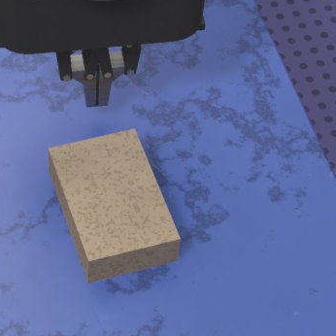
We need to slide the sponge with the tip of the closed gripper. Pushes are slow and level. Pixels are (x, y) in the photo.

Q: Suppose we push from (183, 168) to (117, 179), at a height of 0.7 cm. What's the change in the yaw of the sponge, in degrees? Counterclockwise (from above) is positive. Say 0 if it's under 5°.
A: 29
